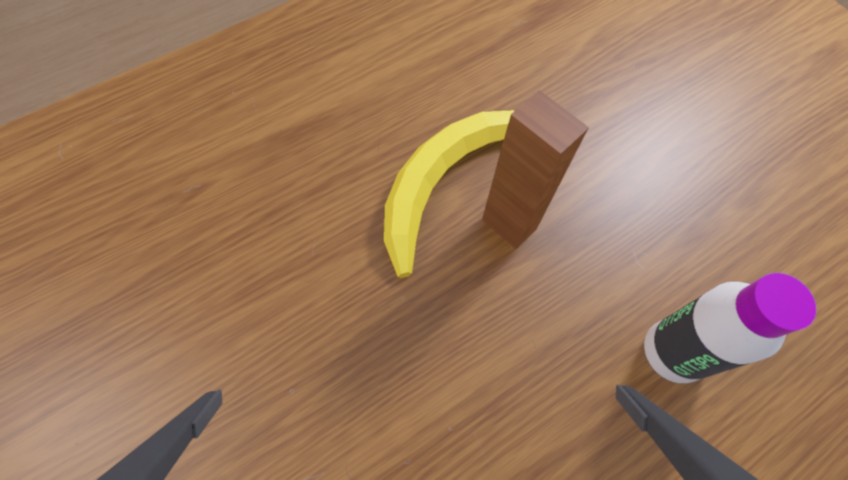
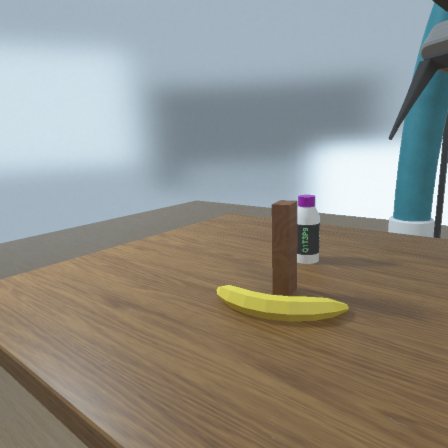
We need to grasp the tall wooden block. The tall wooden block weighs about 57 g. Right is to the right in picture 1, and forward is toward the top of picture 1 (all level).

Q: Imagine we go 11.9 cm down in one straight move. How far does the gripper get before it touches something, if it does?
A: All the way
